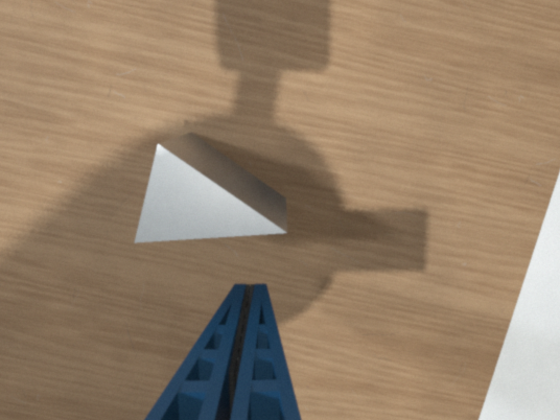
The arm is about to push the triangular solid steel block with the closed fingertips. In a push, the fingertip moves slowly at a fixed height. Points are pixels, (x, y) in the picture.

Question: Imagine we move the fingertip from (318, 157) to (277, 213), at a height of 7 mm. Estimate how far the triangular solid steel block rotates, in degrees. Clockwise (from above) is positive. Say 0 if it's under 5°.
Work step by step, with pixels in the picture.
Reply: In the picture, it goes mostly down.
The center of mass is at (207, 190). Projected to the push's height, it's at (213, 182).
The push's line passes right of the center of mass.
Pushing down, right of the center of mass, turns it clockwise.
Answer: 34
